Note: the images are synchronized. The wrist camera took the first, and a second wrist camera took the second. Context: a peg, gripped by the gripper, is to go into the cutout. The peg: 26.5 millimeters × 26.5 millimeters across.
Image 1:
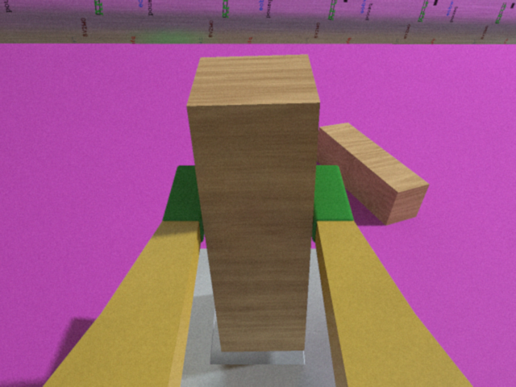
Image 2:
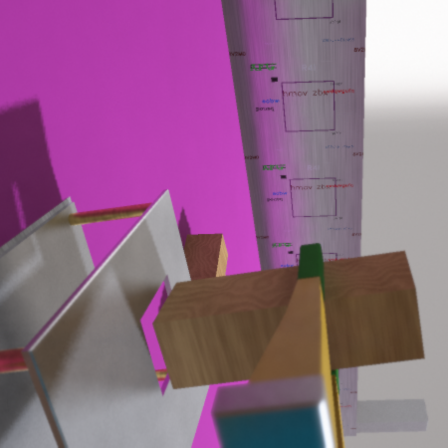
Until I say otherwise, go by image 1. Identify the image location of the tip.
[262, 316]
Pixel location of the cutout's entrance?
[257, 324]
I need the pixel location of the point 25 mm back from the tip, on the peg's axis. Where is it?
[260, 266]
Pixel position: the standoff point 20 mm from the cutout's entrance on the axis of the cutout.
[257, 284]
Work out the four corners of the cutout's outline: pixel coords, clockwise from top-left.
[216, 290], [297, 290], [305, 364], [209, 364]
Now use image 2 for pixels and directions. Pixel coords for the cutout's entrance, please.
[165, 332]
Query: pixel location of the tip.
[174, 333]
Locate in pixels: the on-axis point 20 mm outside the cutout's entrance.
[220, 325]
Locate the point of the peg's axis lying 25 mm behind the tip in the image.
[242, 324]
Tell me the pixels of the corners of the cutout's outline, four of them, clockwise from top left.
[167, 274], [185, 341], [162, 396], [140, 320]
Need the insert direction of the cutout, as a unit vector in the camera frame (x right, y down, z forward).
[-0.99, 0.13, 0.05]
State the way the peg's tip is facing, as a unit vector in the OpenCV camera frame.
[-0.99, 0.15, 0.08]
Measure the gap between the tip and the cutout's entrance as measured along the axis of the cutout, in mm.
2.7
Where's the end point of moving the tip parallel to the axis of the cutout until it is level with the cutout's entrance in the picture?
[167, 334]
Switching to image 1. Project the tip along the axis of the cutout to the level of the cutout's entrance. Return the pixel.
[262, 321]
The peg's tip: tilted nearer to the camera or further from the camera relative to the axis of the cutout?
Further
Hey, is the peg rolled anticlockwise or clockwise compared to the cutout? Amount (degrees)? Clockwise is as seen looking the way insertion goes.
0.0°
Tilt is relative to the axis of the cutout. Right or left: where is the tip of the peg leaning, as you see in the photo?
right
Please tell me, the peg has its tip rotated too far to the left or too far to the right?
Too far to the right.
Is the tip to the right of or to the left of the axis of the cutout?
Right
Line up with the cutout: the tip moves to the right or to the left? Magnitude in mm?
1.7 mm left
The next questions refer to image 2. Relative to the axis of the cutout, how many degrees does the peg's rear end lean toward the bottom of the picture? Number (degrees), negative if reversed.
-0.5
